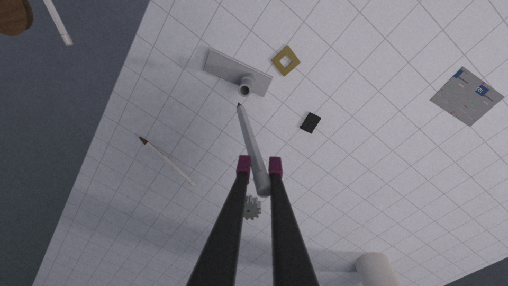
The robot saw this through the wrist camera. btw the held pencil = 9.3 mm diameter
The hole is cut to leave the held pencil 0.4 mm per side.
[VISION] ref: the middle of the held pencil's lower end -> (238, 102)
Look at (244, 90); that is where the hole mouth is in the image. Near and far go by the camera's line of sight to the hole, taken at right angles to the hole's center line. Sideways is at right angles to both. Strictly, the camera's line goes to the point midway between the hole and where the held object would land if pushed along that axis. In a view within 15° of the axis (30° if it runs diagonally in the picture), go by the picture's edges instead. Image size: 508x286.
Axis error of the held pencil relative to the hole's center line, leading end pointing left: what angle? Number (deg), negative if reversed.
13

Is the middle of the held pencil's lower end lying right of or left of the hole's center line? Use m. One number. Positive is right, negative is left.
-0.0013

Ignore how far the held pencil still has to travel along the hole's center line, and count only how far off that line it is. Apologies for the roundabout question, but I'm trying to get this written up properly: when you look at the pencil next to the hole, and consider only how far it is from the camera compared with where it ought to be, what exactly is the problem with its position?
It's too far from the camera

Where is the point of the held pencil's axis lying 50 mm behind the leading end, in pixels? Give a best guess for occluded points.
(244, 122)

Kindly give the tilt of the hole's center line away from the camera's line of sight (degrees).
14°

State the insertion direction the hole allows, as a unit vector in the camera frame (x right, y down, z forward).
[0.05, -0.46, 0.89]

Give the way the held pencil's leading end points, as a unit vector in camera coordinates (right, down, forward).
[-0.17, -0.52, 0.84]

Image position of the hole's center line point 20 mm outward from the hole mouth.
(242, 95)

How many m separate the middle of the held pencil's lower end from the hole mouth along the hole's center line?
Can't tell exactly when looking along the axis: about 0.0000 to 0.0240 m. A side view would settle it.

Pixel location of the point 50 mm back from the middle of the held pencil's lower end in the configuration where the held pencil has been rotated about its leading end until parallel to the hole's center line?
(231, 118)

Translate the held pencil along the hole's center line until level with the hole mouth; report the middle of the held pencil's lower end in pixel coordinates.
(239, 99)
